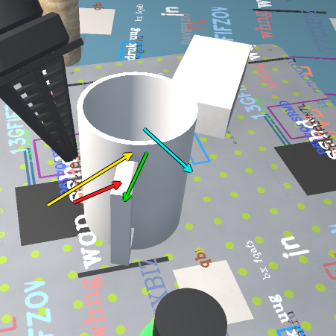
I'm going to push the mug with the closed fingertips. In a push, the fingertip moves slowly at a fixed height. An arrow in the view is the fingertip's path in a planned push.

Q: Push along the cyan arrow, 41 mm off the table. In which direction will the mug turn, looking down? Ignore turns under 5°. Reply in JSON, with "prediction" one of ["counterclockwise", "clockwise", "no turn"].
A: {"prediction": "clockwise"}
